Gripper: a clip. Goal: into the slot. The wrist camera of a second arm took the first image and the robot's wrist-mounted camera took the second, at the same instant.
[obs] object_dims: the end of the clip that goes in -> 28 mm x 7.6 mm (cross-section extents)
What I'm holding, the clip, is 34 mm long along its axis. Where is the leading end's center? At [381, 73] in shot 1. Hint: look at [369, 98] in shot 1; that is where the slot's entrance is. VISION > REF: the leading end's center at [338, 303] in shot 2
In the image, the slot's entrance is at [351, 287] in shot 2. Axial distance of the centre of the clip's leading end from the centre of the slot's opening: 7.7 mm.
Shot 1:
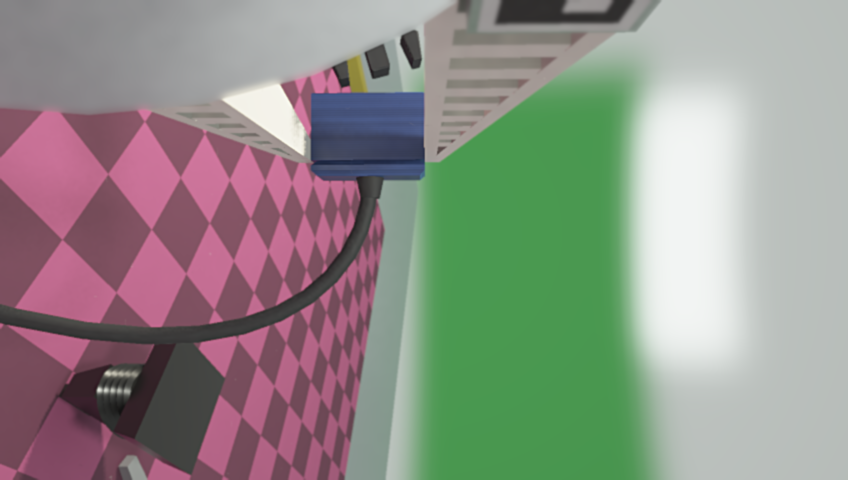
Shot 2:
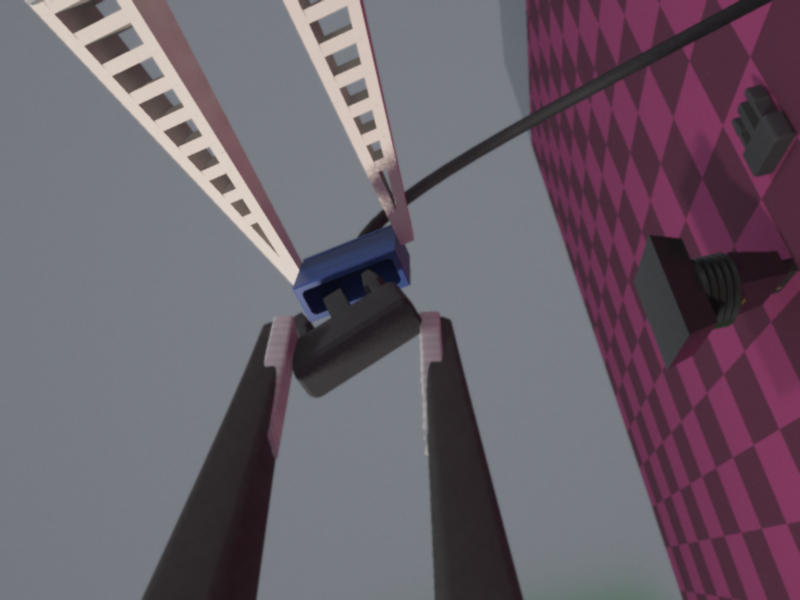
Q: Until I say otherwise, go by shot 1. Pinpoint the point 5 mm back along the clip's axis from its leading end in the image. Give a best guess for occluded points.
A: [376, 57]
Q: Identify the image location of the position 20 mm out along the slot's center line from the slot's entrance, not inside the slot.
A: [369, 33]
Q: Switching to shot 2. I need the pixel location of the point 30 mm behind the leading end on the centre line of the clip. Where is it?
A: [357, 344]
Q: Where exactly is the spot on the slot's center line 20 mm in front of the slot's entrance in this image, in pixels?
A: [345, 320]
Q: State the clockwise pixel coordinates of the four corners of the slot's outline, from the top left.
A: [300, 292], [391, 257], [402, 282], [313, 315]
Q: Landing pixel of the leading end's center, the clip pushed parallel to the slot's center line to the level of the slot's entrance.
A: [340, 291]
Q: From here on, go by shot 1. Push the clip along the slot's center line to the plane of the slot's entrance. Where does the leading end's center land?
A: [381, 98]
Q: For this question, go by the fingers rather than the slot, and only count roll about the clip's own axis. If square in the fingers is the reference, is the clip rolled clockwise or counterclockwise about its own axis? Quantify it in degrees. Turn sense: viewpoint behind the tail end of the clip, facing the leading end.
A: counterclockwise, 28°
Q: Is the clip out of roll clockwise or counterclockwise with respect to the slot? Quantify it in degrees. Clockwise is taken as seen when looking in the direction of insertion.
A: counterclockwise, 6°
